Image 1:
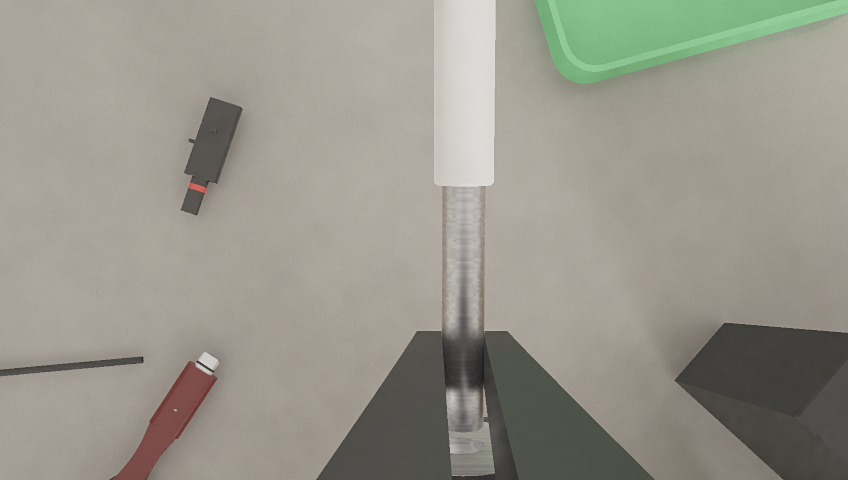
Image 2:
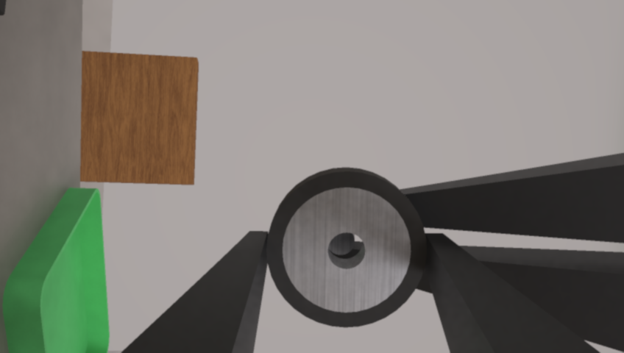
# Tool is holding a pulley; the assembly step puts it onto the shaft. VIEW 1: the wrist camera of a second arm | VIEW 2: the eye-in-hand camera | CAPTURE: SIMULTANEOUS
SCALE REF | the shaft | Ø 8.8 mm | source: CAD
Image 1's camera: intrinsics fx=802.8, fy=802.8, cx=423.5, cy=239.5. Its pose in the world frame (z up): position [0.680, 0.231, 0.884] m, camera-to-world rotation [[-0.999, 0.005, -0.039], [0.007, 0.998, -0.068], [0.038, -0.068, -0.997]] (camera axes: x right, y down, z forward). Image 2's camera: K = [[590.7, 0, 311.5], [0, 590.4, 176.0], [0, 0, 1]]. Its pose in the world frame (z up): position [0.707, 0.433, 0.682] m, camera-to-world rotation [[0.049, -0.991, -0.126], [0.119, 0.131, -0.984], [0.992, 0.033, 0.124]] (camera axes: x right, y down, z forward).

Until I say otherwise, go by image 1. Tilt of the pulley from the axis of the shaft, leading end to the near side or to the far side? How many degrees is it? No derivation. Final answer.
3° to the far side
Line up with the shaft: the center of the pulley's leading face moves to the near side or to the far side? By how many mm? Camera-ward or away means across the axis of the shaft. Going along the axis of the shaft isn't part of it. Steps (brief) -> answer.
Image 1: leading end at (459,445), shaft at (462,424)
Image 2: leading end at (344,241), shaft at (340,240)
Let g be the gap along the axis, d the offset away from image 1's camera, and s the offset to the right in image 1
s ≈ -0.6 mm
In image 1 it looks 4.2 mm out along the axis: 0.94 g - 0.34 d = 4.2
In image 2 it looks 1.4 mm across the axis (right is positive): -0.99 d + 0.12 s = 1.4
Solving: g = 3.9 mm, d = -1.5 mm
Final answer: 1.5 mm to the far side
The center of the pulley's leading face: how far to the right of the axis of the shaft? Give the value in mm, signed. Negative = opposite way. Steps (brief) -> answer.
Leading end at (459,445), shaft at (462,424)
Gap along the axis ≈ 3.9 mm
Pushed straight on, it lands at (459,427)
Its miss has a component of 3.1 px left
Scale that way ≈ 4.79 px/mm
Offset = 3.1 / 4.79 = 0.6 mm
Final answer: -0.6
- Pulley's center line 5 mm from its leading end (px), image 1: (459,468)
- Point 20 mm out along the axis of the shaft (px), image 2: (338,257)
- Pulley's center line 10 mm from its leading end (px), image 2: (346,250)
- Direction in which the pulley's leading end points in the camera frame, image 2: [0.01, -0.13, 0.99]
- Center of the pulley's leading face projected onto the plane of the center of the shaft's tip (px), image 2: (345,238)
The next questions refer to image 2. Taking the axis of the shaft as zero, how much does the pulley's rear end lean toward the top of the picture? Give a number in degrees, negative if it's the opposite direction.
0
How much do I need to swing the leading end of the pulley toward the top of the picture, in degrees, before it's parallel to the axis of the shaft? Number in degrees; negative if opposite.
0
